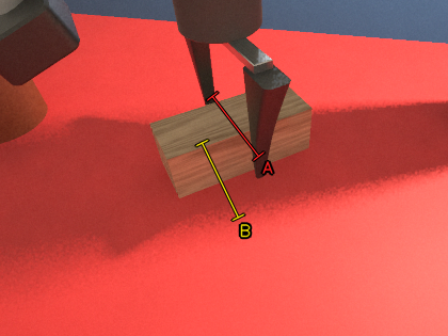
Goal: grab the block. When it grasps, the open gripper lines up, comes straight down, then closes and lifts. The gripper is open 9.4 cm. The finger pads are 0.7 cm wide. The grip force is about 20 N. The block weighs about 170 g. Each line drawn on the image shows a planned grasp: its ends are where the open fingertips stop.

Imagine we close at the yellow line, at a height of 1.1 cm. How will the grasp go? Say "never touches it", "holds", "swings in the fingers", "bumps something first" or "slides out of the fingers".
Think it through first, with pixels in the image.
Open fingertips: (202, 143) and (238, 217)
Way in: a finger hits the block at (197, 110).
Answer: bumps something first
